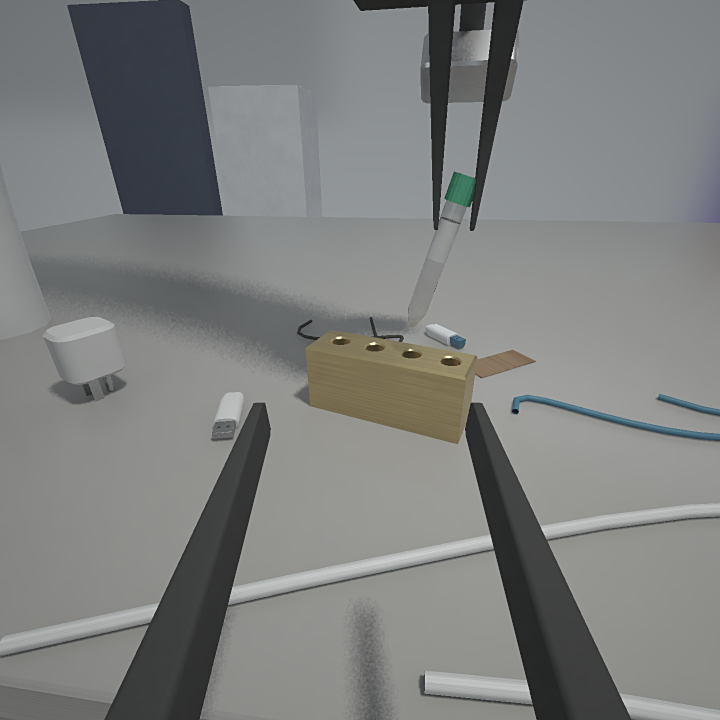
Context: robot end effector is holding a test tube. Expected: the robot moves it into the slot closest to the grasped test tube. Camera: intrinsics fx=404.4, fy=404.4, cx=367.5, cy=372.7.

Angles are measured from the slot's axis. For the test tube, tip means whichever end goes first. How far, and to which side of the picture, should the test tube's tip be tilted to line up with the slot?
16° to the right
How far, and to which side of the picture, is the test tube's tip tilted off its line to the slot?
16° to the left
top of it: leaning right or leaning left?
right
